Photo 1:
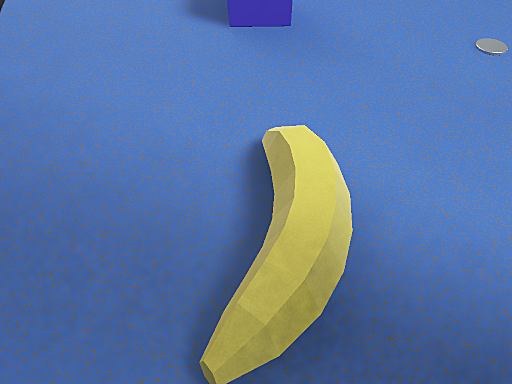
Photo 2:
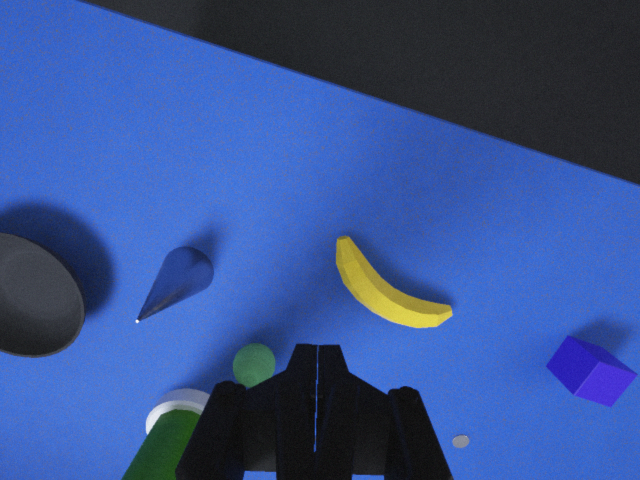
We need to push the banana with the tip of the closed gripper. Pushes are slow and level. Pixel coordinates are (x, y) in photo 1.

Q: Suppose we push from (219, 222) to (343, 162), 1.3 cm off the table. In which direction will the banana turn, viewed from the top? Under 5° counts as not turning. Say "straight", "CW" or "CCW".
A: CW

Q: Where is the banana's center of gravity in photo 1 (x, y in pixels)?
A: (296, 224)
